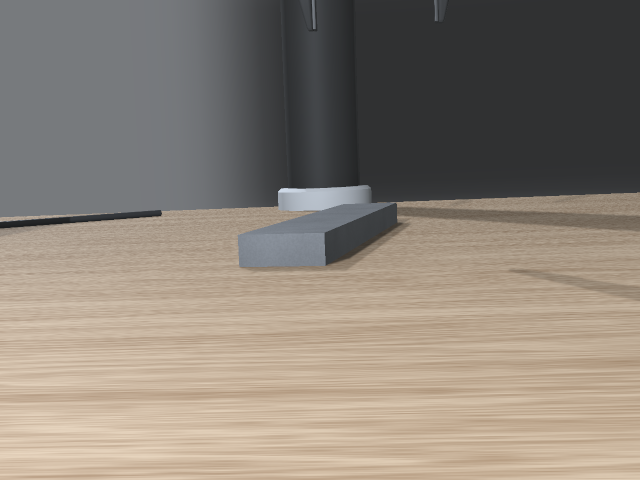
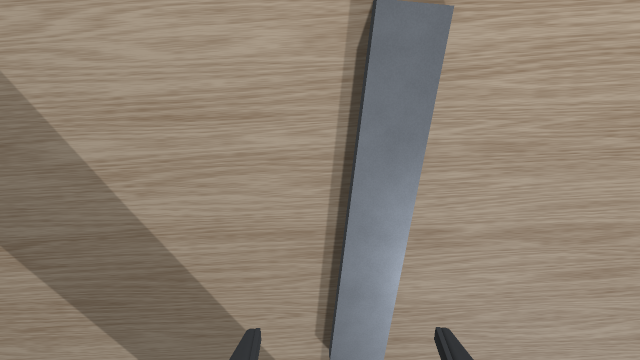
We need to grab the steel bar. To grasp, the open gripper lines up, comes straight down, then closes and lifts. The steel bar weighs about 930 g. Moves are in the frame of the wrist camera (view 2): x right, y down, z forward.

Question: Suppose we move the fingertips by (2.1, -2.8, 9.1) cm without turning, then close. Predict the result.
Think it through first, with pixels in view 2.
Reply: Open fingertips: (319, 226) and (426, 225)
Their height above the table: 1.7 cm
Way in: clear.
Between the pads: nothing. They close 0.4 cm short of it.
Answer: The fingers miss it, and close on air.

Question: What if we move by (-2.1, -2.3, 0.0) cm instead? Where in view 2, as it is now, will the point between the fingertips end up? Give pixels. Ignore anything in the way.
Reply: (289, 270)

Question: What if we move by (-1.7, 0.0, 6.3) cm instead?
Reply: (307, 287)

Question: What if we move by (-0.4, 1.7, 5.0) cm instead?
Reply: (331, 328)

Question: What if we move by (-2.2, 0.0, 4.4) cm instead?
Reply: (293, 297)
